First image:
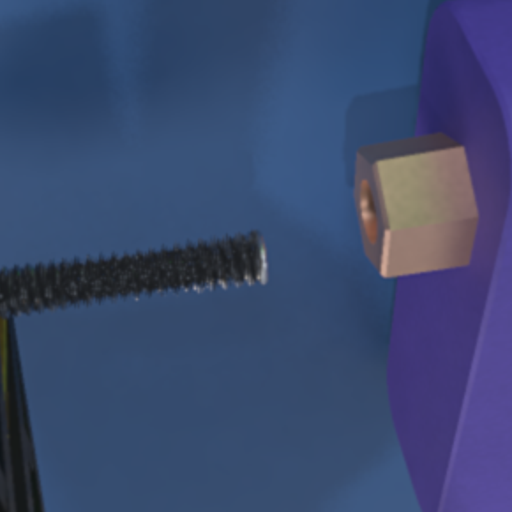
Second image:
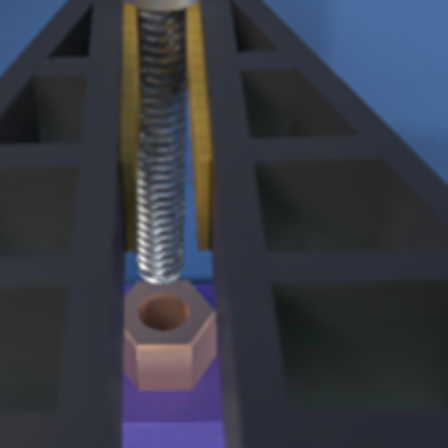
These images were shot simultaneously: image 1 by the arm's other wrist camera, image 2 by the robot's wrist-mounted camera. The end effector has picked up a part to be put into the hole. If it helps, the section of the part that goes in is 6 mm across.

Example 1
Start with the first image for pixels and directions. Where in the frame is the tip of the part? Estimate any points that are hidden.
(263, 256)

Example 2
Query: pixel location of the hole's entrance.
(368, 211)

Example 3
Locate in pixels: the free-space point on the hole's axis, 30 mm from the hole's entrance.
(82, 258)

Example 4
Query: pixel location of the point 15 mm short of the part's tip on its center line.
(119, 276)

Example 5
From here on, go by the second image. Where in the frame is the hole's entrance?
(163, 311)

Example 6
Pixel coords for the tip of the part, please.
(159, 268)

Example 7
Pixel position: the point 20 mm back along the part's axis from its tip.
(160, 139)

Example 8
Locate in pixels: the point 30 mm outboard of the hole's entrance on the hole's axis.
(157, 130)

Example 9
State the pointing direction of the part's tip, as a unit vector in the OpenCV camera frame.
[0.03, 0.80, 0.59]

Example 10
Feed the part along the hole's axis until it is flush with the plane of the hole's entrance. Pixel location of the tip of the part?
(162, 331)

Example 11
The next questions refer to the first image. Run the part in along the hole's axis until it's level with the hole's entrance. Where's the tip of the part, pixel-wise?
(377, 238)

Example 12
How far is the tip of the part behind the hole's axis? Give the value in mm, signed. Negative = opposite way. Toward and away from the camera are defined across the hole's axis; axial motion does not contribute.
-2

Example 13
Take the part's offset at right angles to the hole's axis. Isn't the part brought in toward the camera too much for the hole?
Yes

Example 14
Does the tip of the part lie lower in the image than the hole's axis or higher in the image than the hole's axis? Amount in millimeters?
3 mm lower

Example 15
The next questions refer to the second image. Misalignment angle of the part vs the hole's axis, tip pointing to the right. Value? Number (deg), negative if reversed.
-1
